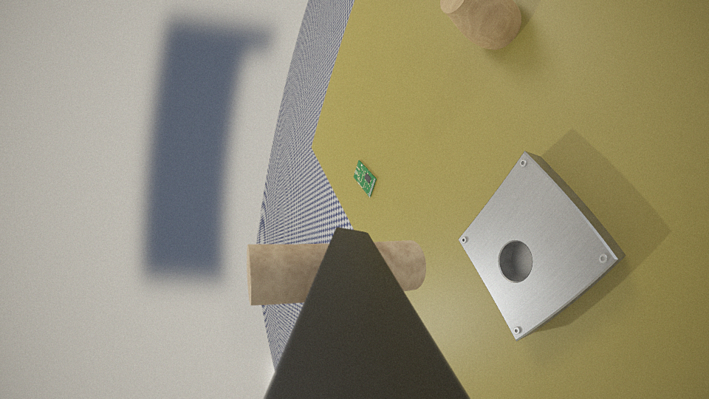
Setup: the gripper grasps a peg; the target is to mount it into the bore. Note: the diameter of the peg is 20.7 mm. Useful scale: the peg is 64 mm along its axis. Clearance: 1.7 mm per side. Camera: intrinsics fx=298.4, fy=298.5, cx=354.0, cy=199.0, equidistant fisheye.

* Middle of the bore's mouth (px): (514, 261)
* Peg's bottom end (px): (411, 265)
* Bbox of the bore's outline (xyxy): [498, 241, 531, 281]
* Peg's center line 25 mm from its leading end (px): (355, 270)
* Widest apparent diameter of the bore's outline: 41 px
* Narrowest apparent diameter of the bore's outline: 33 px
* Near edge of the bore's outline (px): (531, 259)
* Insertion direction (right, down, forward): [0.90, 0.06, 0.44]
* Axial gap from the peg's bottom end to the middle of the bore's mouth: 8.0 cm

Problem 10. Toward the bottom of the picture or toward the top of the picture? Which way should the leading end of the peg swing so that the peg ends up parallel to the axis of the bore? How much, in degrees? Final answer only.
1 deg down

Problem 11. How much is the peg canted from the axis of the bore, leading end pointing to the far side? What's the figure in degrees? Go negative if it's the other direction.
-3

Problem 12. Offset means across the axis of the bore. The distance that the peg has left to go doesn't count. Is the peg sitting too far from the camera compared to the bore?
No

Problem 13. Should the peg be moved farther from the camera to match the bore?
Yes
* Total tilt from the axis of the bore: 3 deg
